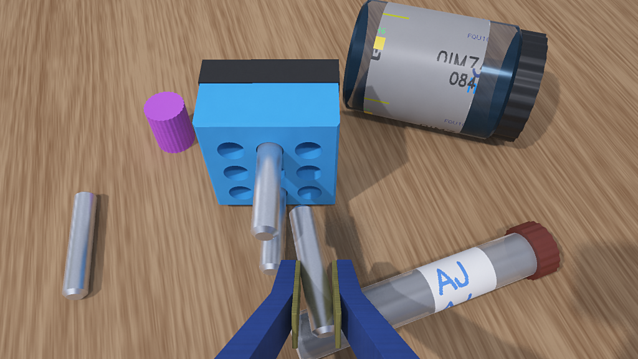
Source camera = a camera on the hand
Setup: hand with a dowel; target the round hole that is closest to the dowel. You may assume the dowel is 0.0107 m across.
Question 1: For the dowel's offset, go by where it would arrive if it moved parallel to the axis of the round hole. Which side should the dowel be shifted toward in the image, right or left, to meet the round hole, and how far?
Right, 3.8 mm
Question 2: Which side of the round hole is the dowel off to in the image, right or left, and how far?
Left, 3.8 mm
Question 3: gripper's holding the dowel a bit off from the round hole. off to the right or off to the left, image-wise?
to the left
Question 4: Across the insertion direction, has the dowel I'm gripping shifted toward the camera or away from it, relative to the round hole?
It has shifted away from the camera.
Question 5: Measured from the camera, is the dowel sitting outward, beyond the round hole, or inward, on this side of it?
Outward
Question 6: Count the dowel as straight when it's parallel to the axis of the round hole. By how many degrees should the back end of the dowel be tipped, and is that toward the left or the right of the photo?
11°, toward the left.
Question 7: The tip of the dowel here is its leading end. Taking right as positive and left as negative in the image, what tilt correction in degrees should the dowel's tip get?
11°
